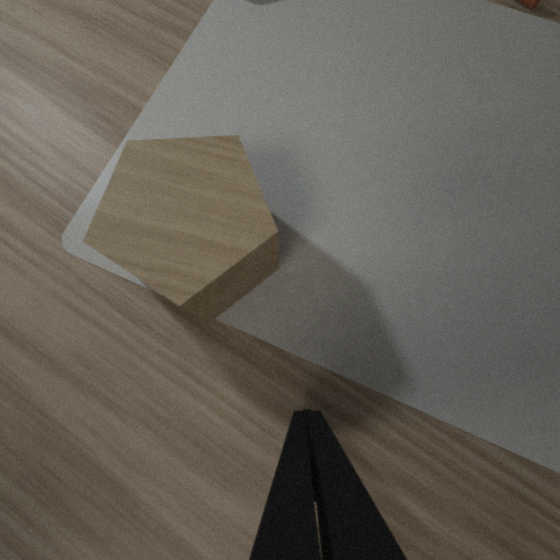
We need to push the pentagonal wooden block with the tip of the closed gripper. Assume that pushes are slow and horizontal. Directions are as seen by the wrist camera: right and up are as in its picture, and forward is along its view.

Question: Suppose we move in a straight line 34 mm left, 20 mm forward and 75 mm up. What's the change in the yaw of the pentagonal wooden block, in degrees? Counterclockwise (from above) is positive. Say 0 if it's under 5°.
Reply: 25
